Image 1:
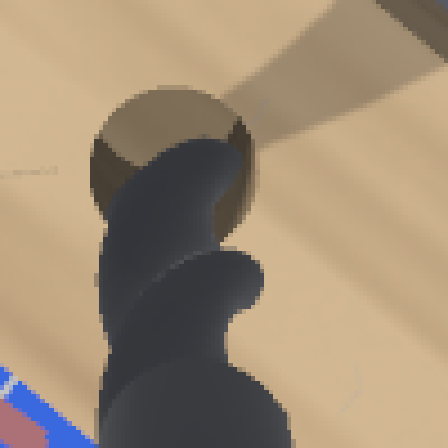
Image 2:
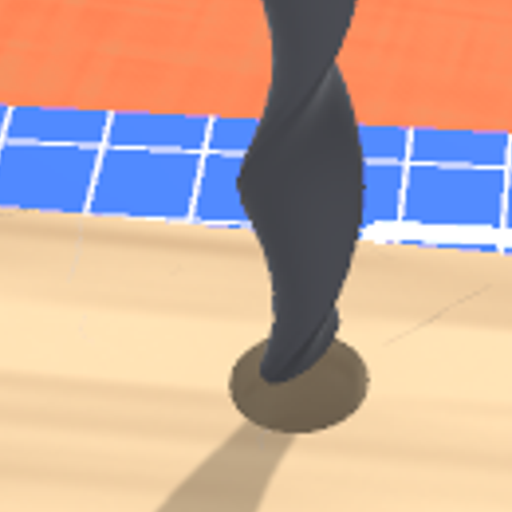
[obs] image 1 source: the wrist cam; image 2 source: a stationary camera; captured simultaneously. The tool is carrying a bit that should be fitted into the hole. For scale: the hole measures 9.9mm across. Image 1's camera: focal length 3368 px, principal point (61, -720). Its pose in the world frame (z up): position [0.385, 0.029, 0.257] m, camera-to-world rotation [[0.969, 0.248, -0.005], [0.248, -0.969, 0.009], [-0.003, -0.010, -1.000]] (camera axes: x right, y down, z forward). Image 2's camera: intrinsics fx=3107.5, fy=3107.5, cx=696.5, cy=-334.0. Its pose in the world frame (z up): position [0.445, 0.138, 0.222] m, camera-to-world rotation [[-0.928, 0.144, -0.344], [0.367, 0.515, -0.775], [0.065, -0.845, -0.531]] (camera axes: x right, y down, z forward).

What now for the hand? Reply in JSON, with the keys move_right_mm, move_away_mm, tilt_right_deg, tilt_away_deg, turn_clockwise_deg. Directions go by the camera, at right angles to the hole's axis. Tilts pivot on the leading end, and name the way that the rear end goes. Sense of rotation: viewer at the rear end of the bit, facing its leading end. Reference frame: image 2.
{"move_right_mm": -0.1, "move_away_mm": -0.1, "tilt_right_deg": 0, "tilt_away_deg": -1, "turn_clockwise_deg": 0}

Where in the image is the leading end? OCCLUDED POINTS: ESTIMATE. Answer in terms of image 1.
(173, 188)

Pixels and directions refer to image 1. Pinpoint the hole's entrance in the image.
(173, 171)

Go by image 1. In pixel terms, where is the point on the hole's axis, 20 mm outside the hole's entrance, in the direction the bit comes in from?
(185, 269)

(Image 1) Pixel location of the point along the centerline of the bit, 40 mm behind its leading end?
(192, 423)

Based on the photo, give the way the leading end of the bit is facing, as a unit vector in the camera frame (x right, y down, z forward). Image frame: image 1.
[0.01, 0.00, 1.00]

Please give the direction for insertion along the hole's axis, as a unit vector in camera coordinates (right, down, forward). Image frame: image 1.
[0.00, 0.01, 1.00]

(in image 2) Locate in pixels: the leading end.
(300, 344)

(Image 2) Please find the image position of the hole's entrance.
(299, 381)

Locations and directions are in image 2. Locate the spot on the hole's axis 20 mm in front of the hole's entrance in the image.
(298, 168)

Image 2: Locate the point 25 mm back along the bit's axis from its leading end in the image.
(301, 66)

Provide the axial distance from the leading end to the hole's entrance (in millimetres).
4 mm

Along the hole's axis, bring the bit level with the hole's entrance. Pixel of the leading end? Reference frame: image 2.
(300, 380)

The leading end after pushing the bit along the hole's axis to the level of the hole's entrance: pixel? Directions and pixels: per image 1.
(171, 172)
